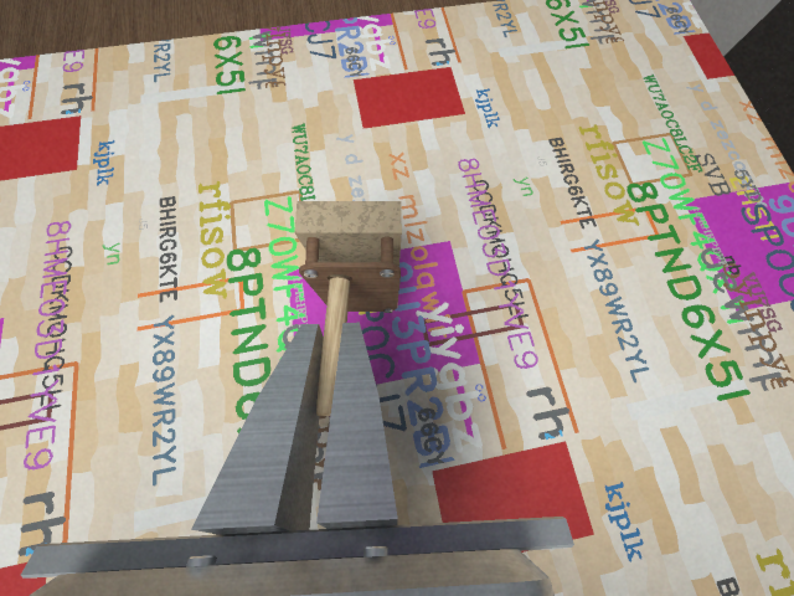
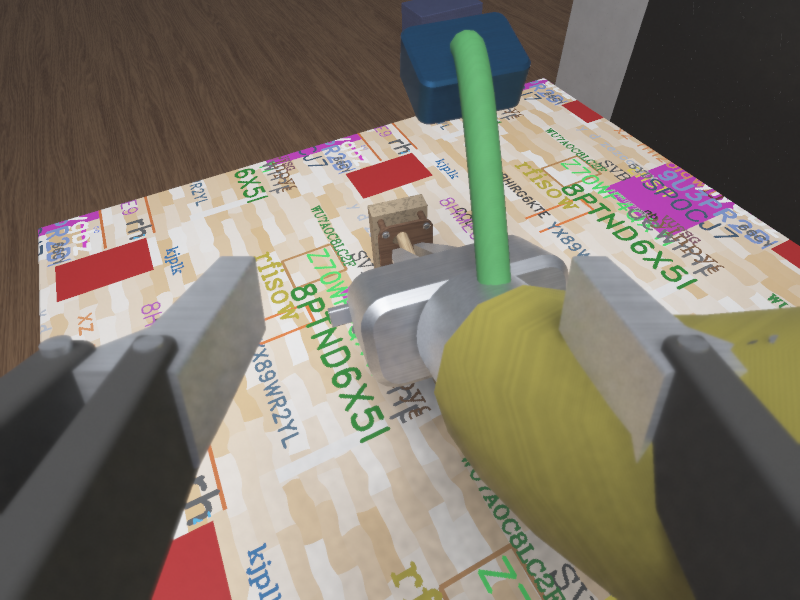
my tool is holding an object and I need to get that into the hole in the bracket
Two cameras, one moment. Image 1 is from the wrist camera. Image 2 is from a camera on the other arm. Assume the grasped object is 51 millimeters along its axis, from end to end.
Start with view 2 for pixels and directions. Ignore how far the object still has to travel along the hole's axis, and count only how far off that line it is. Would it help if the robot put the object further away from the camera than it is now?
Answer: Yes

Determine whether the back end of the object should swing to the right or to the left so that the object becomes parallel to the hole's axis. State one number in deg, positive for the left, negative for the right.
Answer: -1

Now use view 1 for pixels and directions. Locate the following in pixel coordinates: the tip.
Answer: [340, 279]

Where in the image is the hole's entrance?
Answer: [339, 278]

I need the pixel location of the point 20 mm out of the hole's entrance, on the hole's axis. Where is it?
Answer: [338, 325]

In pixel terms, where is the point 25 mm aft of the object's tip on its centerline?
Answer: [334, 340]

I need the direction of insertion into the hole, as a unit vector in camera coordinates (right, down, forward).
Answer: [-0.01, -0.97, 0.26]

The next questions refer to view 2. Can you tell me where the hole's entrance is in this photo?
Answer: [399, 239]

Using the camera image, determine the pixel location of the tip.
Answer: [401, 236]

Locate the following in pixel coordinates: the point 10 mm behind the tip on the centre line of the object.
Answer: [405, 244]

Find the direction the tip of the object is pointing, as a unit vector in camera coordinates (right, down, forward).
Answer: [-0.24, -0.68, 0.70]

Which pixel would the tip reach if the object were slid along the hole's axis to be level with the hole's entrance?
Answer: [400, 234]

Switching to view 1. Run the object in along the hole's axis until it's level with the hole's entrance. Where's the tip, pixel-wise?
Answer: [340, 274]

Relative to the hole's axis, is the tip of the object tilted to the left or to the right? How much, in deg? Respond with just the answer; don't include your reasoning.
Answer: 3 degrees right

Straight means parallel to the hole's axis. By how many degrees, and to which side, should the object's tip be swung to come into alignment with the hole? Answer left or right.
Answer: 3 degrees, left
